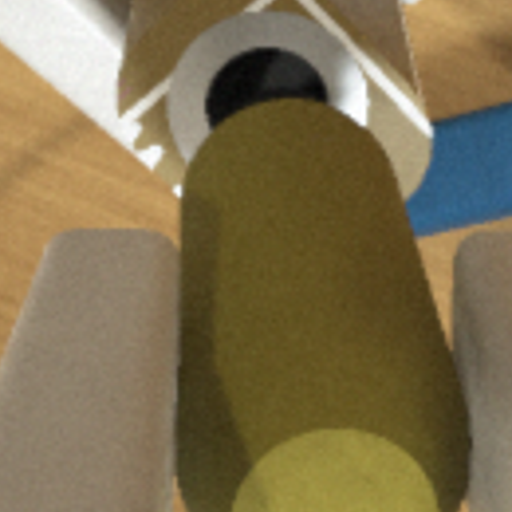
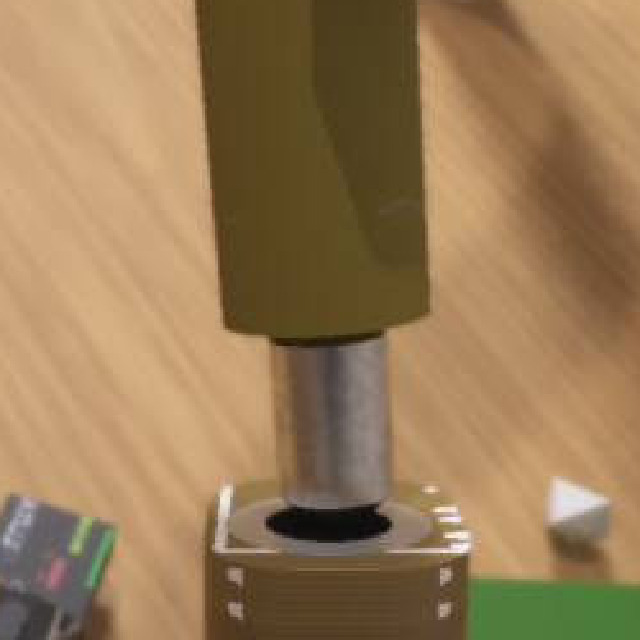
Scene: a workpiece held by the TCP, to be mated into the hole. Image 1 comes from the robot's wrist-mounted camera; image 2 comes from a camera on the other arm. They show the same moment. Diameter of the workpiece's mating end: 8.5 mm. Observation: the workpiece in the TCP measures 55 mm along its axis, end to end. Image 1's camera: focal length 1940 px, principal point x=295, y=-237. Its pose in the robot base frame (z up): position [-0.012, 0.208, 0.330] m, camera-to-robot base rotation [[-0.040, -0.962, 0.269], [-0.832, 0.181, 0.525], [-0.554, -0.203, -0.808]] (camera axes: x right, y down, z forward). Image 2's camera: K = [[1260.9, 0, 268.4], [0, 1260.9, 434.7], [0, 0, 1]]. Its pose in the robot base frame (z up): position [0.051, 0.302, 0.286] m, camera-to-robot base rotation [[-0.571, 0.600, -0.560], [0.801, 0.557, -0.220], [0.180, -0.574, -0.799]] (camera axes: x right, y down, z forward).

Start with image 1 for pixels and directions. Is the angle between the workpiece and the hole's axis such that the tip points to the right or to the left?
left
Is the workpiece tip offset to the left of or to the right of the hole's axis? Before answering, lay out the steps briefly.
Tip at x=280, y=138, hole at x=267, y=105
Gap along the axis ≈ 0.5 mm
Pushed straight in, it lands at x=280, y=136
Its miss has a component of 12.8 px to the right
Scale that way ≈ 13.66 px/mm
Offset = 12.8 / 13.66 = 0.9 mm
Answer: right
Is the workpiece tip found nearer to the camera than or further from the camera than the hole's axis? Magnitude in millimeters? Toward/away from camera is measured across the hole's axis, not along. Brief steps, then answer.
Image 1: tip at x=280, y=138, hole at x=267, y=105
Image 2: tip at x=338, y=506, hole at x=328, y=523
Let g be the gap along the axis, d the offset away from image 1's camera, and s the offset to the right in image 1
s ≈ 0.9 mm
In image 1 it looks 2.4 mm out along the axis: 0.37 g + 0.93 d - 0.01 s = 2.4
In image 2 it looks 1.2 mm out along the axis: 0.96 g + 0.23 d + 0.18 s = 1.2
Solving: g = 0.5 mm, d = 2.4 mm
Answer: 2.4 mm further
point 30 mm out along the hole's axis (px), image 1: x=269, y=299
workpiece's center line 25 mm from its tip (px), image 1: x=299, y=269
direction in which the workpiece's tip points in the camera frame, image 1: [-0.05, -0.12, 0.99]
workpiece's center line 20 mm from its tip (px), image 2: x=320, y=230
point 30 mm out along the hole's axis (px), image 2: x=333, y=85
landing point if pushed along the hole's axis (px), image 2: x=338, y=513
